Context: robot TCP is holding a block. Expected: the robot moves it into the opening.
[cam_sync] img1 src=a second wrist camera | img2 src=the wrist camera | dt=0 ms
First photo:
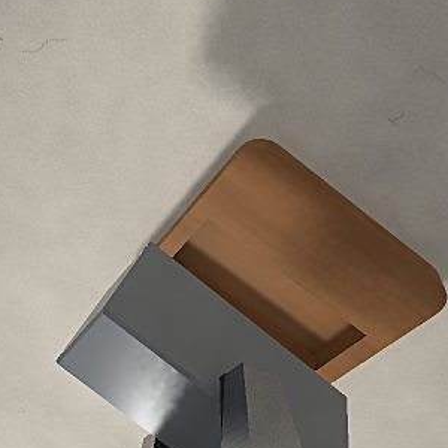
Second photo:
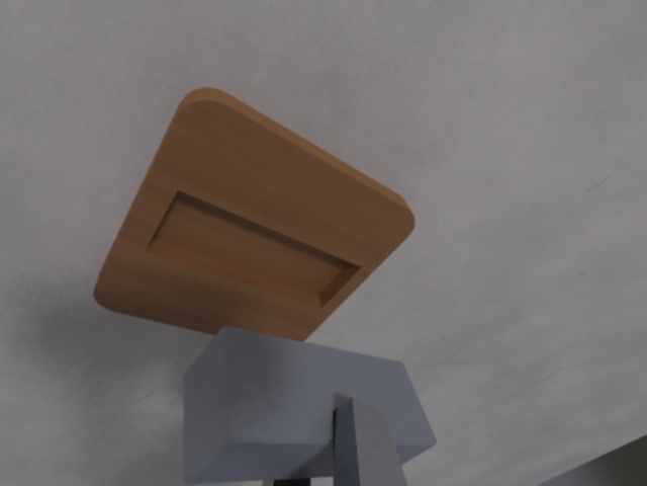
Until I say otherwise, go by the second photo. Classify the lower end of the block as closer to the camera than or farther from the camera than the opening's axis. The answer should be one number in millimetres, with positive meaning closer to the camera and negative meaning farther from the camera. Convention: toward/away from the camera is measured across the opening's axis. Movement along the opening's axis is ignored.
-12
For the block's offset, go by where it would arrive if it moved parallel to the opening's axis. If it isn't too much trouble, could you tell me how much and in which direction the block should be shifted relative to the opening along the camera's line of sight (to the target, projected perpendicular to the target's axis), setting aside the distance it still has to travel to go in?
12 mm toward the camera
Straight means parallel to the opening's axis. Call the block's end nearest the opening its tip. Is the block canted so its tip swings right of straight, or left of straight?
Left
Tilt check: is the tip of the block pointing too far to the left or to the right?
left
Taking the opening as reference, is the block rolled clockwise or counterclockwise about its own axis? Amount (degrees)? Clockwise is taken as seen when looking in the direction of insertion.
Clockwise, 1°
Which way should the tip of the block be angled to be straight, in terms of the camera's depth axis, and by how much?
Away from the camera, 2°
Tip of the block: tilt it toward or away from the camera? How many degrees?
Away, 2°
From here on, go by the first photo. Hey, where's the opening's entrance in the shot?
(265, 299)
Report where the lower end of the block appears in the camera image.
(225, 340)
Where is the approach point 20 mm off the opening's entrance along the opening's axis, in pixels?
(259, 350)
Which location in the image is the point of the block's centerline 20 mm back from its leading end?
(203, 413)
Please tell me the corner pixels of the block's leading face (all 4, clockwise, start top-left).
(152, 243), (342, 394), (289, 426), (112, 289)
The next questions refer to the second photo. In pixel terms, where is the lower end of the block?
(305, 365)
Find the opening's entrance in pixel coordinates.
(262, 260)
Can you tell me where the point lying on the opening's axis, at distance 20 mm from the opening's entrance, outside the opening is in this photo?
(268, 313)
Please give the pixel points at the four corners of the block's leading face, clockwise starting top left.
(224, 326), (398, 361), (359, 391), (187, 370)
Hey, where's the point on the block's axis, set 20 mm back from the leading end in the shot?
(323, 443)
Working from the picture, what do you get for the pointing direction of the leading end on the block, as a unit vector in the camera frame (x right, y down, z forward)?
[-0.24, -0.69, 0.68]
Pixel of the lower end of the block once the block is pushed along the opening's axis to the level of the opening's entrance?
(291, 283)
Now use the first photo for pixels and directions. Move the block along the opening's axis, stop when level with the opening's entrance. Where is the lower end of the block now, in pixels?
(241, 265)
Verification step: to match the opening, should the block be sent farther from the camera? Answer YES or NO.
YES
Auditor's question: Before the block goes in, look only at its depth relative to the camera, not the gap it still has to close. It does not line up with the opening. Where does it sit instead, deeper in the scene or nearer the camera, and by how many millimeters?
Nearer the camera, 11 mm
